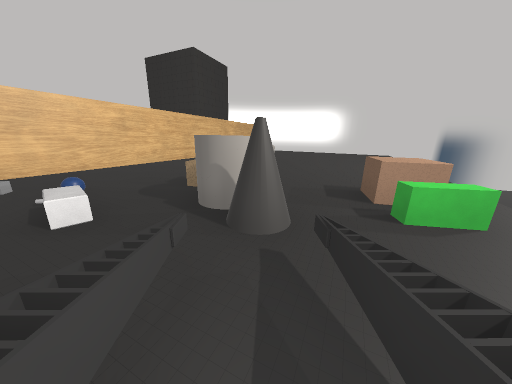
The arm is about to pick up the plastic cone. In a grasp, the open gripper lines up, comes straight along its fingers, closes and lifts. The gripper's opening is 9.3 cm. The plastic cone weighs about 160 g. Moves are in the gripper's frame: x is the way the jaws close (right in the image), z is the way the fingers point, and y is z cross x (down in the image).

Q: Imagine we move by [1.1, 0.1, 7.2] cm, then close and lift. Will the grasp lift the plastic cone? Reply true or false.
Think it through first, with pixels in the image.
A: Open fingertips: [218, 194] and [303, 195]
Their height above the table: 3.0 cm
Way in: clear.
The fingers overlap it by 2.5 cm from their tips.
Width at the pads: 5.8 cm
Once gripped, the pads press on it about 20° from head-on.
Weight: about 160 g
Center of mass: [259, 192]
The pads can hold that.
Answer: true
